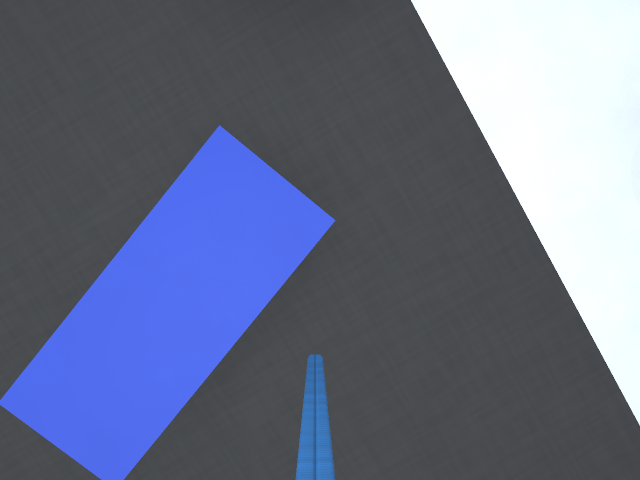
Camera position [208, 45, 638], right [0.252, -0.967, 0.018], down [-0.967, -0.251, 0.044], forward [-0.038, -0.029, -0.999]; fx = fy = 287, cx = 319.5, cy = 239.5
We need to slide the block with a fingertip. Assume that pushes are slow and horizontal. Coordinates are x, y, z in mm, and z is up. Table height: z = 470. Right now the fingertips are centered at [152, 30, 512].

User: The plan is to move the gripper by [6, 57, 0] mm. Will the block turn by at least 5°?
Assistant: No.

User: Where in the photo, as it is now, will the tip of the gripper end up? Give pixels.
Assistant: [193, 314]

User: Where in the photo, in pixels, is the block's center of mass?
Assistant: [190, 298]

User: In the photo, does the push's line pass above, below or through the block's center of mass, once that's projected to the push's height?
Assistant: Through it

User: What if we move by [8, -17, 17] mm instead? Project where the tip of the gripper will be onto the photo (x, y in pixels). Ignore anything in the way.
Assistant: [362, 367]

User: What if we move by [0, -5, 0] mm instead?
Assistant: [324, 360]

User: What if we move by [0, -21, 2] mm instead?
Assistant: [361, 371]

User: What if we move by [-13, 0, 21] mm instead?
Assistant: [306, 415]

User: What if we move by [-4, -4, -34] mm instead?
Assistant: [319, 338]
